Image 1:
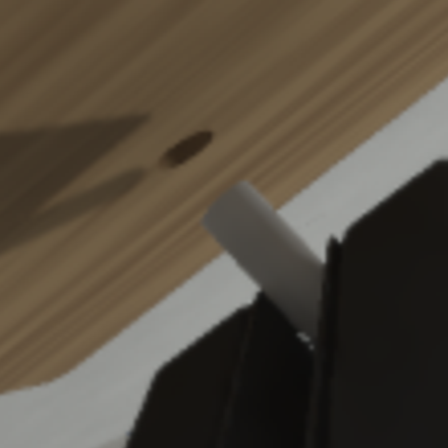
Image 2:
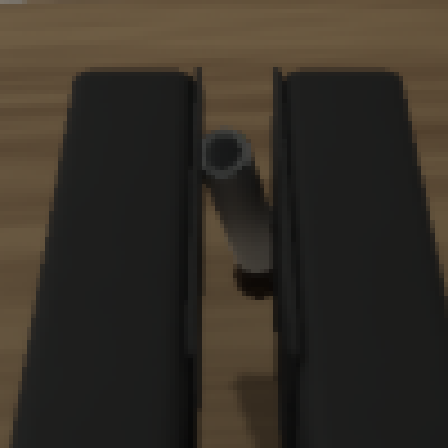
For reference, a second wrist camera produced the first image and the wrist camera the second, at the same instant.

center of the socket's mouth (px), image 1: x=185, y=150
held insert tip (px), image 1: x=225, y=203
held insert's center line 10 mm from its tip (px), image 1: x=295, y=278
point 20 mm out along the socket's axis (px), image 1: x=298, y=323
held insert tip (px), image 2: x=257, y=249
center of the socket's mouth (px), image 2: x=259, y=274
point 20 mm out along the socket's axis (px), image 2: x=262, y=207
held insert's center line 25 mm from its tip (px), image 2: x=224, y=157
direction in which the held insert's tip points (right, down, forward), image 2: [0.16, 0.60, 0.78]
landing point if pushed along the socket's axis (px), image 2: x=256, y=269
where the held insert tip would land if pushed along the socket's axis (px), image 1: x=190, y=149

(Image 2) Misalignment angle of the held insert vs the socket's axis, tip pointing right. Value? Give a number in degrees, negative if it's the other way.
9.5

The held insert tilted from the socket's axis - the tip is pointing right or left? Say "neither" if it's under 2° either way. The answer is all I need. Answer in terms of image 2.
right

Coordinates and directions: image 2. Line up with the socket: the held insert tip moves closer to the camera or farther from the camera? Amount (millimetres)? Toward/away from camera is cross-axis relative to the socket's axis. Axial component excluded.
closer, 0.7 mm

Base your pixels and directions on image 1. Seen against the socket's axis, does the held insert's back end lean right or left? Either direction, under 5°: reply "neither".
right
